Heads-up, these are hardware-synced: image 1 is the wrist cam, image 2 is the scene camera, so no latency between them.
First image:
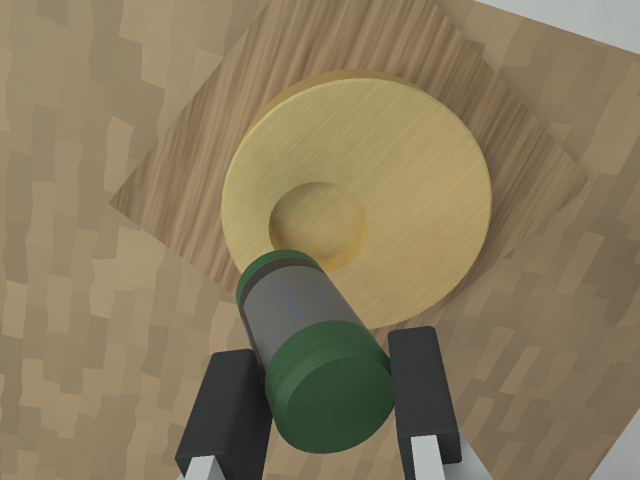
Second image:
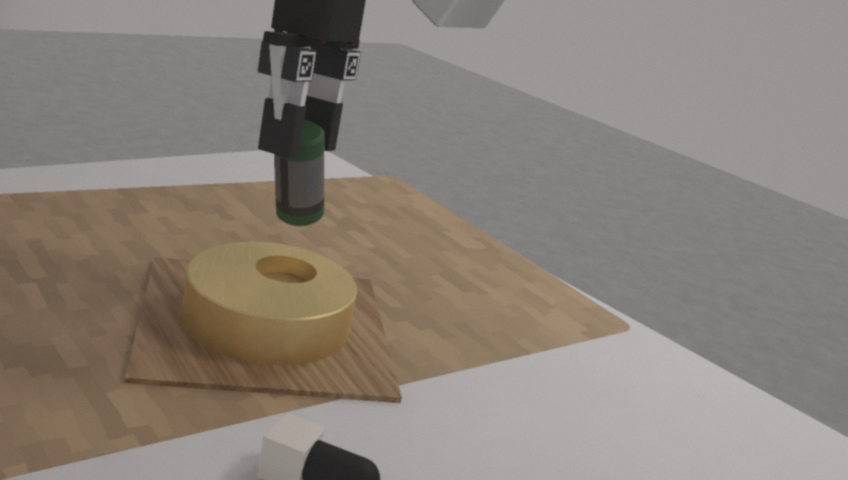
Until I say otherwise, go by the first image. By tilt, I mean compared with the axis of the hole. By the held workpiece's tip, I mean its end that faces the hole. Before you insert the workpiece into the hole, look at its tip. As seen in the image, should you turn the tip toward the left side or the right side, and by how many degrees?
The right side, 16 degrees
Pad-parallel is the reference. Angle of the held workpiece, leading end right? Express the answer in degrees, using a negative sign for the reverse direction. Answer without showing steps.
-22
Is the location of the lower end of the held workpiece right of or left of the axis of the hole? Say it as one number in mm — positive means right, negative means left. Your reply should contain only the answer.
-12.5
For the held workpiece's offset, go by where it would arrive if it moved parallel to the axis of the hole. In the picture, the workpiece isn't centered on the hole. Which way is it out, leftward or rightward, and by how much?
Leftward, 12.5 mm
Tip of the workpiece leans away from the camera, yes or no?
Yes
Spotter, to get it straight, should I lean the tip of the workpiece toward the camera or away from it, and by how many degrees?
Toward the camera, 4°
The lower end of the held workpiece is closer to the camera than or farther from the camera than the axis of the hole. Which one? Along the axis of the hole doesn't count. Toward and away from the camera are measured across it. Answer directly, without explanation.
Farther
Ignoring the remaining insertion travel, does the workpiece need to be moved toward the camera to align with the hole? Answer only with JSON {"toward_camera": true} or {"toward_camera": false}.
{"toward_camera": true}
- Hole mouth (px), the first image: (318,229)
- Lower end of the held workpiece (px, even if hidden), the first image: (280,289)
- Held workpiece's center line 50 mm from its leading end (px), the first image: (329,384)
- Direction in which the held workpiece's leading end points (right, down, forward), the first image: [-0.30, -0.35, 0.89]
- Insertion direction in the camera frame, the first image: [-0.02, -0.42, 0.91]
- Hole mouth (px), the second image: (286,269)
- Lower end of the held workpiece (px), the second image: (300,214)
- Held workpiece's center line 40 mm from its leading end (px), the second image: (299,157)
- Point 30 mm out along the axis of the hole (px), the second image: (293,223)
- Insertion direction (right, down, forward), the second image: [-0.20, 0.91, 0.37]
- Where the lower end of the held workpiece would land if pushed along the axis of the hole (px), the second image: (292,259)
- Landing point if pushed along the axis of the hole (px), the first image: (284,247)
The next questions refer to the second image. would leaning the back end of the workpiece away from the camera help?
yes
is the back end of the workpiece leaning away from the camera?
no
